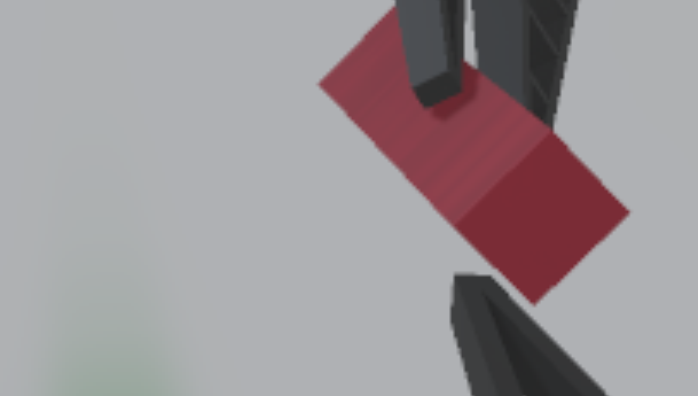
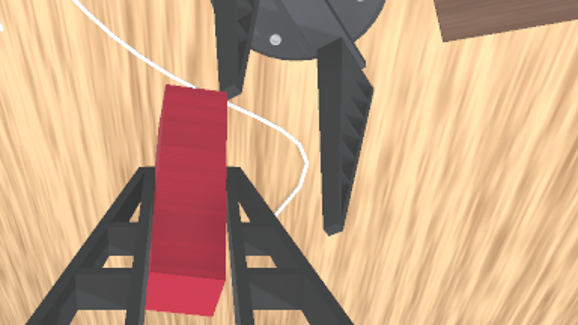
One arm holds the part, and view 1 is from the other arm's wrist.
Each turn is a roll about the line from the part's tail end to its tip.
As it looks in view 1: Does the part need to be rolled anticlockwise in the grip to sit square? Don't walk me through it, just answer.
No
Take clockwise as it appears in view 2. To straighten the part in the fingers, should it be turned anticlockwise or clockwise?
Anticlockwise
